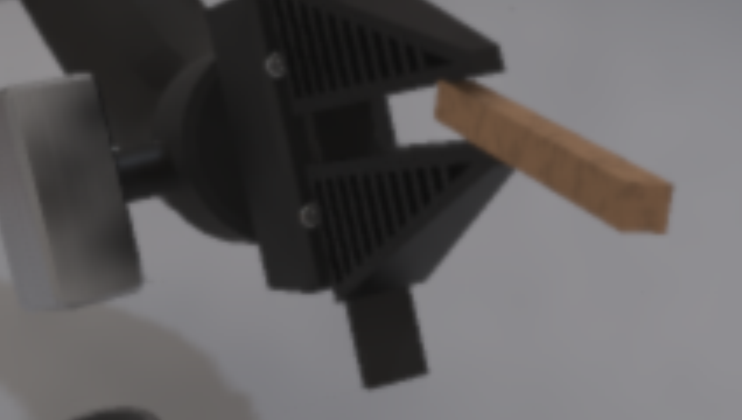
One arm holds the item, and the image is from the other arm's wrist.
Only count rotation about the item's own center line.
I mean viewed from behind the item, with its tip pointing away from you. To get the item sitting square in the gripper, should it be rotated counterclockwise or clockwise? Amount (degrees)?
clockwise, 15°

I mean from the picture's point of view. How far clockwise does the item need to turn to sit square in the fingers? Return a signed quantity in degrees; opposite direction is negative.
-15

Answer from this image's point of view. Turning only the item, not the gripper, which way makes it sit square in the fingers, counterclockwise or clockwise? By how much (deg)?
counterclockwise, 15°

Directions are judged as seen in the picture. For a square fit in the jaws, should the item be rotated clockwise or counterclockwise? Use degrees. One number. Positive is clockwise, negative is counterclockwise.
-15
